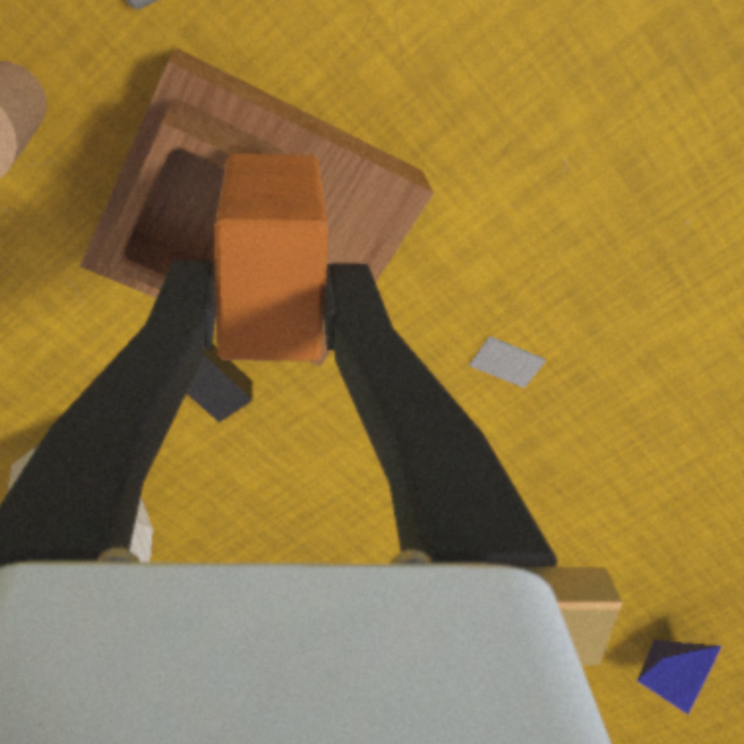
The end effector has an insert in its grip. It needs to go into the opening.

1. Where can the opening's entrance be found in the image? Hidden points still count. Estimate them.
[188, 223]
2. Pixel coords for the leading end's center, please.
[271, 216]
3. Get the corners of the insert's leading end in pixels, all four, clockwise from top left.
[231, 156], [314, 158], [309, 271], [232, 269]
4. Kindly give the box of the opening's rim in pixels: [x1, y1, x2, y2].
[119, 145, 259, 293]
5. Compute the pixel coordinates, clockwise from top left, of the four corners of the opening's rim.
[171, 145], [259, 187], [202, 293], [119, 258]
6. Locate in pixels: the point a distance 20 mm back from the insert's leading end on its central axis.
[271, 250]
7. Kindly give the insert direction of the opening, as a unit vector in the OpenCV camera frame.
[-0.02, -0.46, 0.89]
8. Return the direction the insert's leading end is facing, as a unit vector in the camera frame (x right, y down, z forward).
[-0.02, -0.46, 0.89]
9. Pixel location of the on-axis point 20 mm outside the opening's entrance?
[179, 257]
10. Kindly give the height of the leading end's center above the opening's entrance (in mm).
6.3
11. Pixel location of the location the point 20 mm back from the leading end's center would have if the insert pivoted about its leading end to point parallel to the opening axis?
[271, 250]
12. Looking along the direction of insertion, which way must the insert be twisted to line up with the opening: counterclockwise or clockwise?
clockwise
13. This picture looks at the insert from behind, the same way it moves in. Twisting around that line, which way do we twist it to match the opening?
Clockwise.
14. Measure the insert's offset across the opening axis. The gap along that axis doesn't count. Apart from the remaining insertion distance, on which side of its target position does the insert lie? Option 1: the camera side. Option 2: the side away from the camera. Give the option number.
1
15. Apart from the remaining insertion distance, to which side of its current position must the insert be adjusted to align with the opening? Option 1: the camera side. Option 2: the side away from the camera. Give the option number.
2
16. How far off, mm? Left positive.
-22.4 mm
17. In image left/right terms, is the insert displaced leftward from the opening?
No
